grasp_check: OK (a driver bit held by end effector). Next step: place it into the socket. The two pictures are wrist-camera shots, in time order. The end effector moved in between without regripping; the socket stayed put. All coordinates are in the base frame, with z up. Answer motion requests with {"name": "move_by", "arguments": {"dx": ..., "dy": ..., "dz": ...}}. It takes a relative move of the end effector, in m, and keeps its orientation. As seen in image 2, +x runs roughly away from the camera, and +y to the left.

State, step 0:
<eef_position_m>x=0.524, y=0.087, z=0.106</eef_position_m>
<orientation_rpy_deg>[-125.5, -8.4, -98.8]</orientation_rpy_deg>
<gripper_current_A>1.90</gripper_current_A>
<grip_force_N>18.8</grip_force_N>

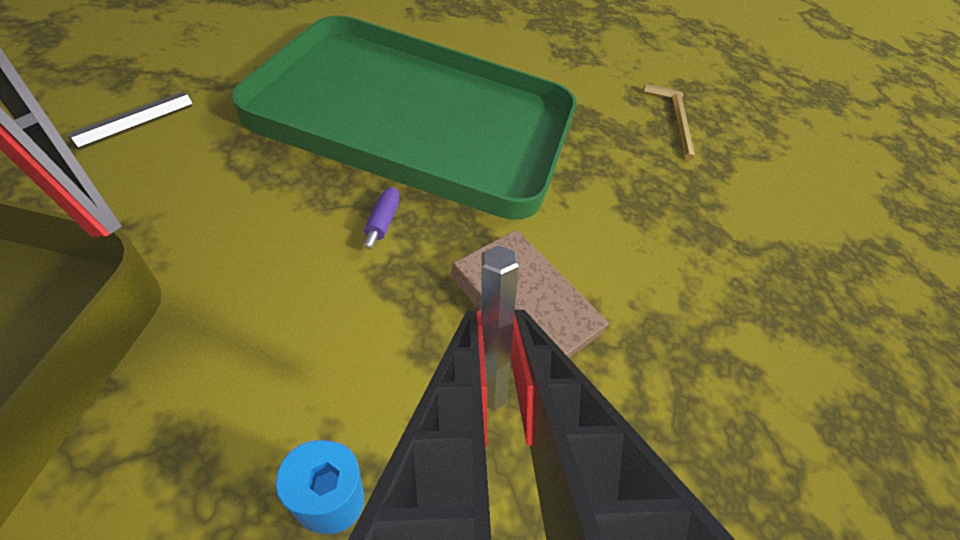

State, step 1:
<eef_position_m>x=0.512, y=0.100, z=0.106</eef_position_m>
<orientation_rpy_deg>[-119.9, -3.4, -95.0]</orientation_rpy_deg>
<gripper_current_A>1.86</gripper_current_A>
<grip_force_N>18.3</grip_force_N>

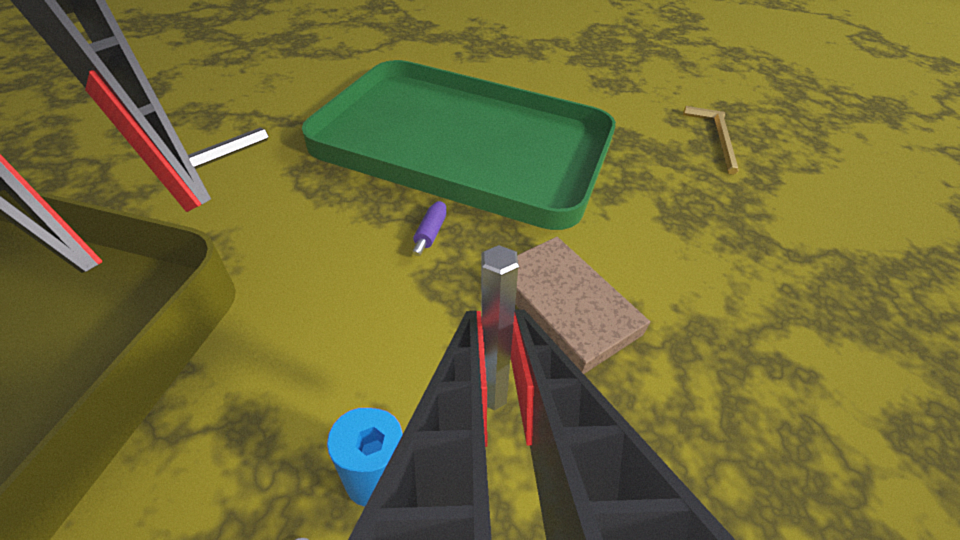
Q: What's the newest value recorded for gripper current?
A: 1.86 A
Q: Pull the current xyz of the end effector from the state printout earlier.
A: x=0.512, y=0.100, z=0.106
